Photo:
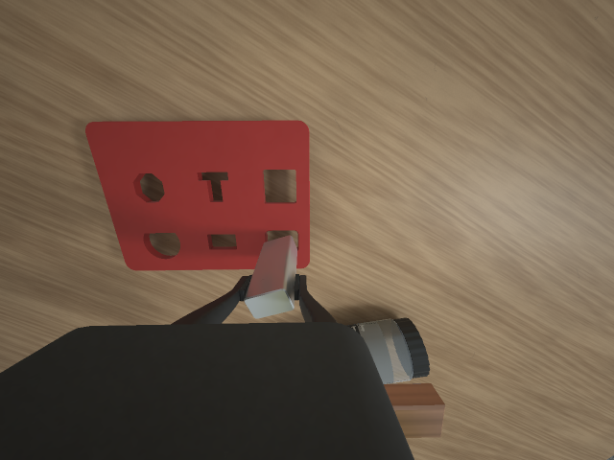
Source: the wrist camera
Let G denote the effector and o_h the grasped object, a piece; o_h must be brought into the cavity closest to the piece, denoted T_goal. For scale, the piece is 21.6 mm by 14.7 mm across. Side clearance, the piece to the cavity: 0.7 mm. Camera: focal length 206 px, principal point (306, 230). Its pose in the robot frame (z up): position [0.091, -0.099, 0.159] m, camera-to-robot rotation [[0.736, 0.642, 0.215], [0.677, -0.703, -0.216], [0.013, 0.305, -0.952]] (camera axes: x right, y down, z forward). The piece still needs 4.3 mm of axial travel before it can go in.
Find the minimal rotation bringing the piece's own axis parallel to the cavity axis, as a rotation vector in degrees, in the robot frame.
[-6, -6, 0]
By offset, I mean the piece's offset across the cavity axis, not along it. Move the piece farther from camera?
No
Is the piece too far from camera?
Yes
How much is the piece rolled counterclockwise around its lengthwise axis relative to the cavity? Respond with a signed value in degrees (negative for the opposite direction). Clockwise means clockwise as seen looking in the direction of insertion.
17
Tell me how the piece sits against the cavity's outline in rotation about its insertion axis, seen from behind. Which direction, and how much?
Counterclockwise, 17 degrees
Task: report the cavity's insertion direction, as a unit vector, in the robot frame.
[0.00, 0.00, -1.00]
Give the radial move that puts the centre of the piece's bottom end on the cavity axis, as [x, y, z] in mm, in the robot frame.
[-1.3, 2.4, 0.0]
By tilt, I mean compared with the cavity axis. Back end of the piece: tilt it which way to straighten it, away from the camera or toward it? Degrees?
Toward the camera, 8°
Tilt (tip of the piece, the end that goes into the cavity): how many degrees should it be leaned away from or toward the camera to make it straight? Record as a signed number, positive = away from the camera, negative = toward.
8°
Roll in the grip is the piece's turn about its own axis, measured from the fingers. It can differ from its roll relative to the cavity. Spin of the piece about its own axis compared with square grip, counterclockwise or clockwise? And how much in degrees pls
counterclockwise, 17°
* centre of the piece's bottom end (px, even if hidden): (280, 246)
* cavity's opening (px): (282, 241)
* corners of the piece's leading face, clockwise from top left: (263, 243), (290, 235), (297, 250), (270, 258)
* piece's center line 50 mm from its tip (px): (270, 299)
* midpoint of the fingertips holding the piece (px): (274, 279)
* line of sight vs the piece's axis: 32°
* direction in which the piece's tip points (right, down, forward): [-0.01, -0.45, 0.90]
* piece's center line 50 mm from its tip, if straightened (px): (269, 286)
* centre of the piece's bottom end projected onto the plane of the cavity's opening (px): (281, 244)
